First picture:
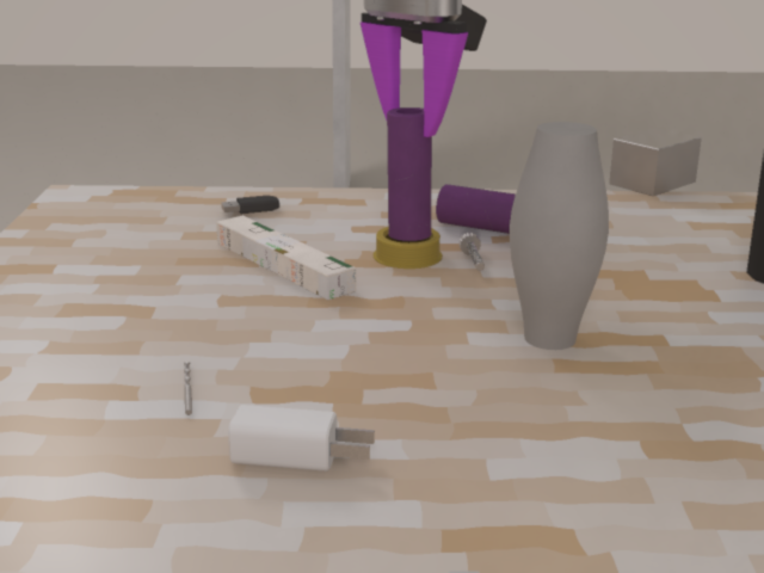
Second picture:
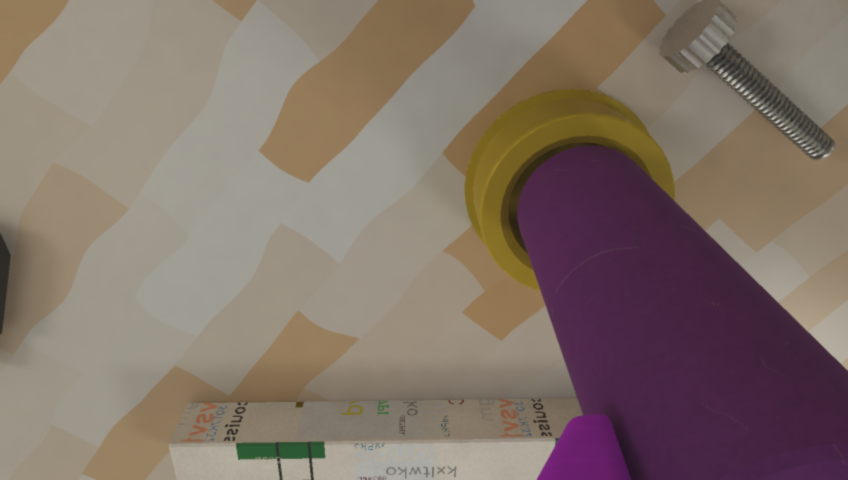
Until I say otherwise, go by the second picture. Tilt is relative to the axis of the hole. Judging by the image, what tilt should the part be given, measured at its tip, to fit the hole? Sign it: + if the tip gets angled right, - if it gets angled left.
-2°
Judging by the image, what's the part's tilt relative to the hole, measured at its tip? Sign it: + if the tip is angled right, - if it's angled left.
2°
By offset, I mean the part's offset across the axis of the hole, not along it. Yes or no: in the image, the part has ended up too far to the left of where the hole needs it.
No
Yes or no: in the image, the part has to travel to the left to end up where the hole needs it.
Yes
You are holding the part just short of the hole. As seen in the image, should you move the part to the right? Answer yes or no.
No
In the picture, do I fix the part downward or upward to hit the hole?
Fix it downward in the picture.
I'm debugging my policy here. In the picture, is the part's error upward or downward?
Upward
